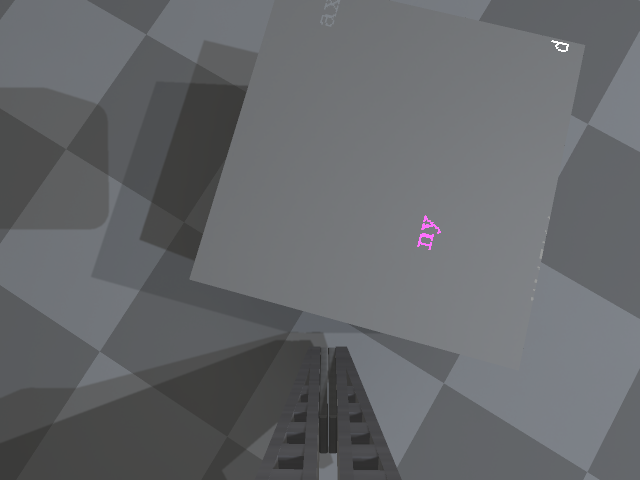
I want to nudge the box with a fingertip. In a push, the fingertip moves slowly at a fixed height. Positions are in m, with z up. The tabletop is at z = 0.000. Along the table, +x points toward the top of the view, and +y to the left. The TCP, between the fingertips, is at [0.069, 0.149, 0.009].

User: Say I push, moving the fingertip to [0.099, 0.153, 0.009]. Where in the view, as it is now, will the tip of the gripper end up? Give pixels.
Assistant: [317, 274]

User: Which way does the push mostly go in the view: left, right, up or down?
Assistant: up

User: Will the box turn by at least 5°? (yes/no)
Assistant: yes

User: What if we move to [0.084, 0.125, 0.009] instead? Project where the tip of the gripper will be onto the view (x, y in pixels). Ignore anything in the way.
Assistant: [396, 320]

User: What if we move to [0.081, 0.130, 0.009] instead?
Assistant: [382, 328]
